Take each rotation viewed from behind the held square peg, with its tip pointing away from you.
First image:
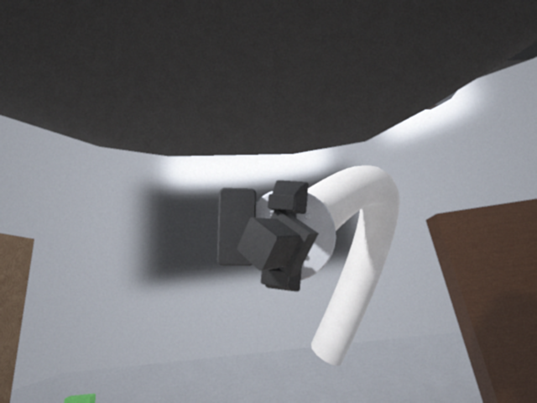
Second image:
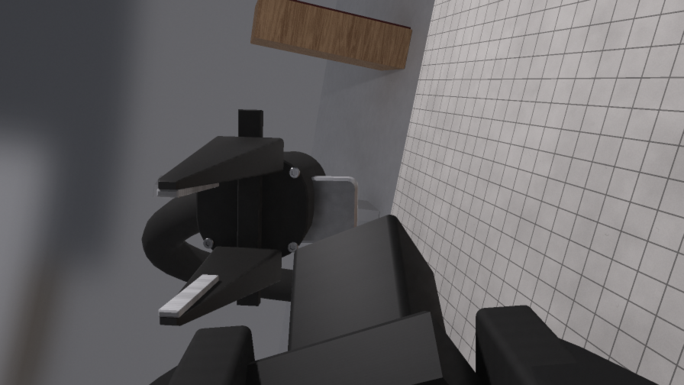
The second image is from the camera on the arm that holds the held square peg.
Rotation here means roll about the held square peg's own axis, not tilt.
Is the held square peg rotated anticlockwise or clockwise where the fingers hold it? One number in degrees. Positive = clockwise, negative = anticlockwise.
-26
